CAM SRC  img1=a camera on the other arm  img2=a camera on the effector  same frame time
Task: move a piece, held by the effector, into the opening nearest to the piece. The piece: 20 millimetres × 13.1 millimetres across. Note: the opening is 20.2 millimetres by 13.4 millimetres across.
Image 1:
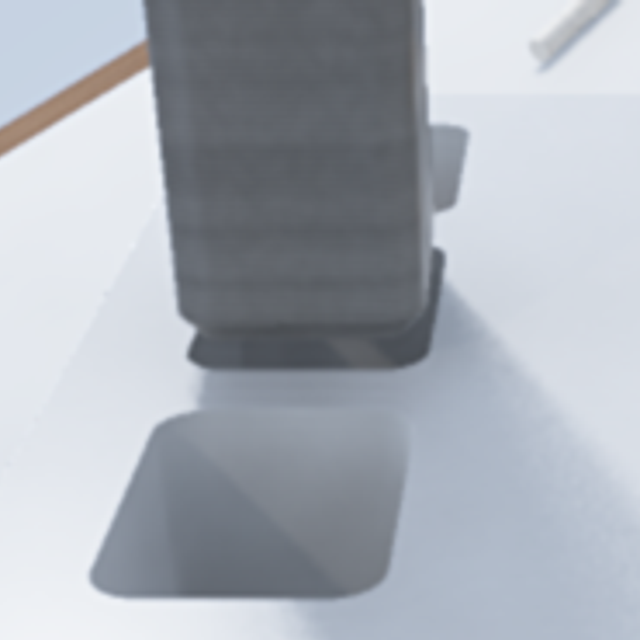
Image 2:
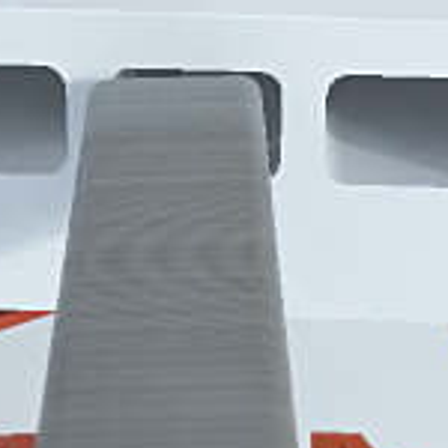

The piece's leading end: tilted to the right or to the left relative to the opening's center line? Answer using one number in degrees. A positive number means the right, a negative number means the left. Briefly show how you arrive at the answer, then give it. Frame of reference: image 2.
Leading end at (176, 129)
50 mm back along its center line: (172, 315)
If it were straight, that would be at (140, 313)
The difference has a component of 31.8 px to the right
At about 10.83 px/mm, that's 31.8 / 10.83 = 2.9 mm
Its back end leans asin(2.9 / 50) = 3° that way, so its leading end points to the left
Answer: -3
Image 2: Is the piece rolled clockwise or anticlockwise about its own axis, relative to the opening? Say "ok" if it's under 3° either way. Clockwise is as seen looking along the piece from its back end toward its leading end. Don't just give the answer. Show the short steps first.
Across its leading end, its midline runs from (101, 131) to (251, 126)
Matched to the opening, that would run from (101, 128) to (251, 129)
So it's rolled about 2° anticlockwise
Answer: ok
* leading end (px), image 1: (315, 289)
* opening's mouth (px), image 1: (323, 302)
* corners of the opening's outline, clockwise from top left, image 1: (234, 242), (450, 242), (426, 371), (177, 371)
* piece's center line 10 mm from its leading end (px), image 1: (301, 104)
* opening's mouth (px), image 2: (195, 125)
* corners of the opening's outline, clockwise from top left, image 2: (108, 67), (283, 72), (279, 182), (111, 177)
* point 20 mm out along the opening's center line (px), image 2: (185, 188)
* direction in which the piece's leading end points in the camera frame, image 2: [-0.02, -0.54, 0.84]
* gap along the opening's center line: 1.6 mm
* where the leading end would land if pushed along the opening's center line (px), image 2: (177, 124)
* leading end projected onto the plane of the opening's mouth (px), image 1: (317, 316)
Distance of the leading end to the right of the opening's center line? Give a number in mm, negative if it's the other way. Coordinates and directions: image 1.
-0.4
